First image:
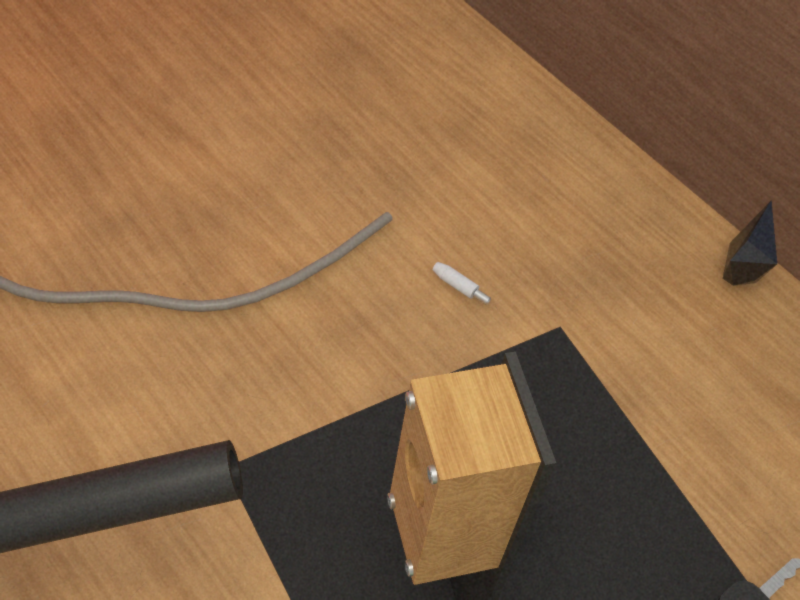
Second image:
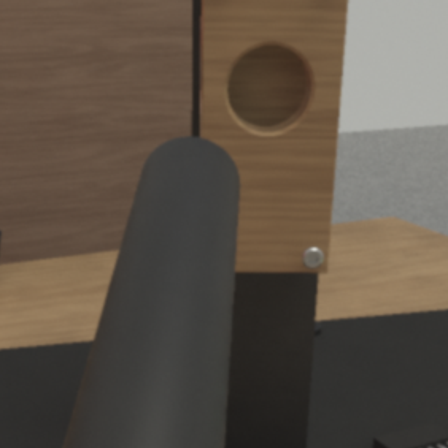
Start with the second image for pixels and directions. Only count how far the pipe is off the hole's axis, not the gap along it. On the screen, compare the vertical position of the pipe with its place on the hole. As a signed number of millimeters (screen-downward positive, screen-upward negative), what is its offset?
+14.8 mm

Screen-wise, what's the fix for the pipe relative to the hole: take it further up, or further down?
Take it further up on the screen.

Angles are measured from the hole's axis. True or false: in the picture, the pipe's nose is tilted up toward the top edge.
True

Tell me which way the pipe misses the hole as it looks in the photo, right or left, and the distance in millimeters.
Left, 23.6 millimeters

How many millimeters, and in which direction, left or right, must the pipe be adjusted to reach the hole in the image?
23.6 mm, right

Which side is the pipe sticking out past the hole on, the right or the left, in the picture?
left

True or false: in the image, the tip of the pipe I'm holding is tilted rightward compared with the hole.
True

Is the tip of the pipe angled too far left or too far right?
Too far right
